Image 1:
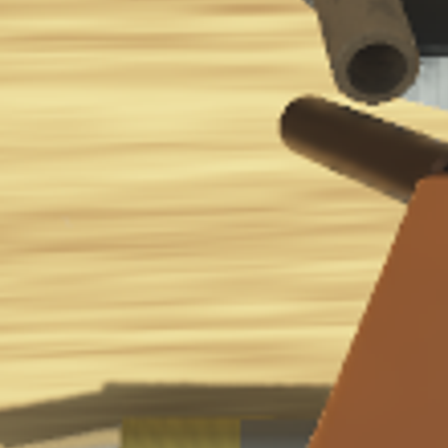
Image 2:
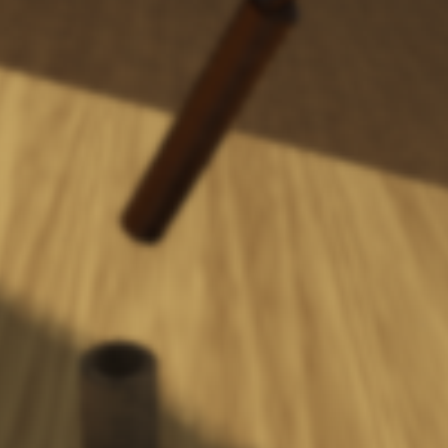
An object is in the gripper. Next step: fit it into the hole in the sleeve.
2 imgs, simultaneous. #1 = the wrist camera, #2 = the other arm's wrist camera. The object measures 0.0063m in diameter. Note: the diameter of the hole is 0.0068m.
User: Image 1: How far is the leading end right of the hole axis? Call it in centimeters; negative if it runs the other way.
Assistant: -0.87
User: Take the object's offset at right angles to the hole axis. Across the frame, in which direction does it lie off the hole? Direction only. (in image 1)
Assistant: left
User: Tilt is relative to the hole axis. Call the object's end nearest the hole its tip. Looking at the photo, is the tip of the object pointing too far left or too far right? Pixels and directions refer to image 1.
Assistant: It's pointing too far left.
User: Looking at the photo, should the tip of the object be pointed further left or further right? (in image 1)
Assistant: It should be pointed further right.
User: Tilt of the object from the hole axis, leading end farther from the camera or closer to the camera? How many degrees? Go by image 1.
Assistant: farther, 20.3 deg
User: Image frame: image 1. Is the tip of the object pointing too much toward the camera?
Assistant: No
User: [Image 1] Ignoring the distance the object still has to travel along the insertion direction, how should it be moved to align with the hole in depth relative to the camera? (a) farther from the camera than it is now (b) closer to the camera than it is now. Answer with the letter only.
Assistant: a
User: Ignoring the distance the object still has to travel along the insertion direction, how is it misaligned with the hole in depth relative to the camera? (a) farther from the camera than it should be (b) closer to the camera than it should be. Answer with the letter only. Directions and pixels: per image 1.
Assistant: b
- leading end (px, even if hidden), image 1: (306, 124)
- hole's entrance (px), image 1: (377, 69)
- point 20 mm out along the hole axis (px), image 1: (409, 173)
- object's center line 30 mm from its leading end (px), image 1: (427, 174)
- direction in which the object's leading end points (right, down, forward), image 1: [-0.46, -0.03, 0.88]
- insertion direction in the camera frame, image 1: [-0.24, -0.45, 0.86]
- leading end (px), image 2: (140, 229)
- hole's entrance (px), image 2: (118, 361)
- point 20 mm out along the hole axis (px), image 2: (116, 219)
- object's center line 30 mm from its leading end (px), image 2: (246, 50)
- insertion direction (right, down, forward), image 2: [0.00, 0.87, 0.49]
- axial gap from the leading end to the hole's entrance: 1.32 cm
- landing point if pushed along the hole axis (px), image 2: (140, 316)
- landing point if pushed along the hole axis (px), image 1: (291, 57)
